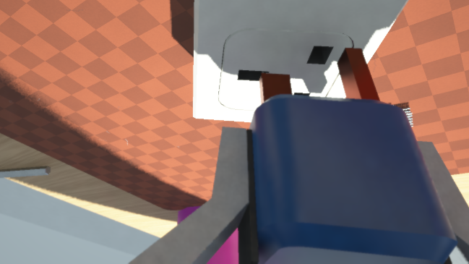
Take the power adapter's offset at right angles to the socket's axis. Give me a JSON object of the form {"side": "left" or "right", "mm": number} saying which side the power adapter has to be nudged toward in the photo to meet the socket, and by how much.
{"side": "left", "mm": 6}
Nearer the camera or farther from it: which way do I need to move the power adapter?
Farther from it.
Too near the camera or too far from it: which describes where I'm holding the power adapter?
Too near the camera.
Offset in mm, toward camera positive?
3 mm
